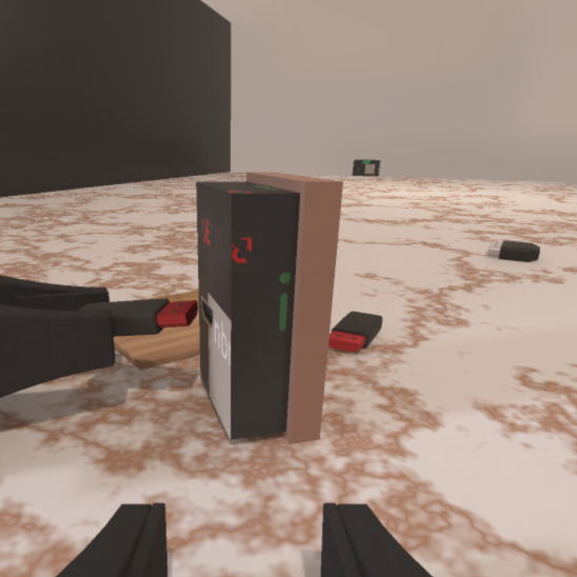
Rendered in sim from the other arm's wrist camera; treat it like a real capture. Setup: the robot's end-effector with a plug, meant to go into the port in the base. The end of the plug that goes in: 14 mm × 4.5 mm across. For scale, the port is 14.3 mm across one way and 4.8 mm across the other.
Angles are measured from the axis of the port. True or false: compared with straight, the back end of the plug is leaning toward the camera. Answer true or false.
false
